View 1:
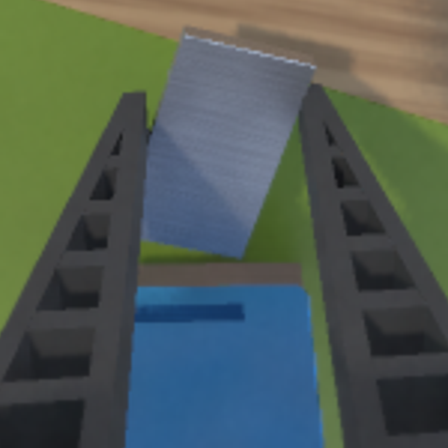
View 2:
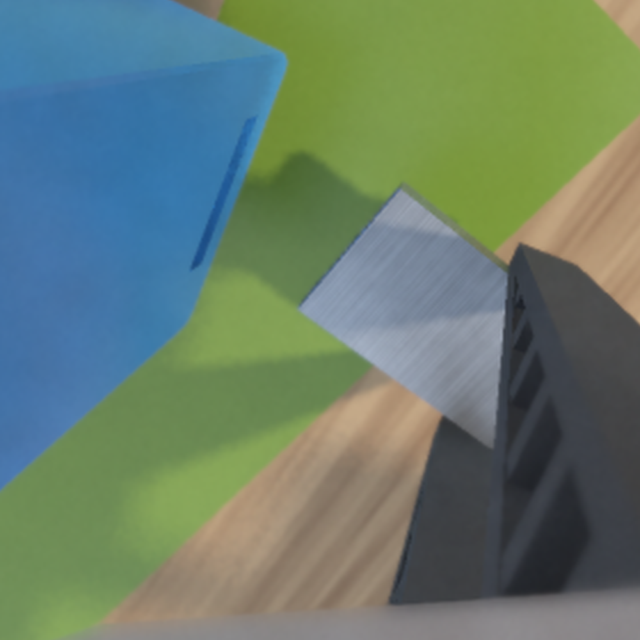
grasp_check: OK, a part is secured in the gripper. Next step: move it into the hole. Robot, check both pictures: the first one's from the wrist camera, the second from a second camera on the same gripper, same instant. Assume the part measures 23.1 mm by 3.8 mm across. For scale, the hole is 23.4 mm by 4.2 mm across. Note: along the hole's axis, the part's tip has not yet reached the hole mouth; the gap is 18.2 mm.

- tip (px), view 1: (180, 240)
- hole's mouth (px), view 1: (183, 313)
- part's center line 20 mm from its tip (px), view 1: (211, 154)
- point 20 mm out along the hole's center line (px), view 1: (183, 237)
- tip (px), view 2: (349, 245)
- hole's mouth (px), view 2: (222, 195)
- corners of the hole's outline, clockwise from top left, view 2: (246, 119), (258, 115), (201, 263), (188, 273)
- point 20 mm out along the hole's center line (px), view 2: (358, 256)
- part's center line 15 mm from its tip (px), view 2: (433, 308)
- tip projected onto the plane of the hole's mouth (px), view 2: (227, 189)
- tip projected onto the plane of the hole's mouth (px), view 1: (180, 309)

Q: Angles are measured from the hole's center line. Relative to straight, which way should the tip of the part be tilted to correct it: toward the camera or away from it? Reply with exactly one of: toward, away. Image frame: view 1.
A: away

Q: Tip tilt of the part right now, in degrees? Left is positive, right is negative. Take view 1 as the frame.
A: +15.8°

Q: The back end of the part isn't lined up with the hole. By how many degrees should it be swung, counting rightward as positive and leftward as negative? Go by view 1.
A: -15.8°
